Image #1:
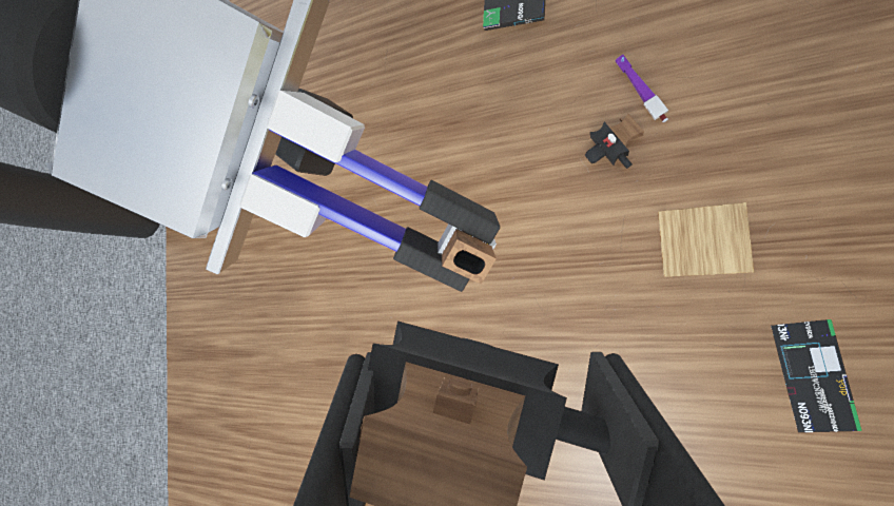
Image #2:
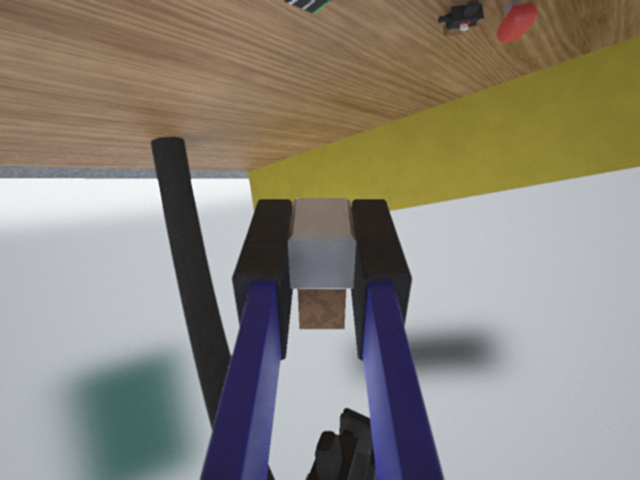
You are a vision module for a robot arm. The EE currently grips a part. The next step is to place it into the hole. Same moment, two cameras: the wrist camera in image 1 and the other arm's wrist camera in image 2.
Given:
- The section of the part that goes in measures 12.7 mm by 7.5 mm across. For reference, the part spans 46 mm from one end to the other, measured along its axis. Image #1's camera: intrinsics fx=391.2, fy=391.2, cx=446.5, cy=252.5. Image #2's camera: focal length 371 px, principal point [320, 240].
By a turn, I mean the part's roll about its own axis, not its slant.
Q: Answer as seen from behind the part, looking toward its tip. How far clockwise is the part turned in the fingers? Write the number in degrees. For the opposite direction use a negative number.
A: 12

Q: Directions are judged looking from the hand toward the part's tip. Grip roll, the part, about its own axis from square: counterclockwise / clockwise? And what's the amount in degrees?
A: Clockwise, 12°

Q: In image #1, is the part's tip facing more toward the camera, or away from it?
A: Away
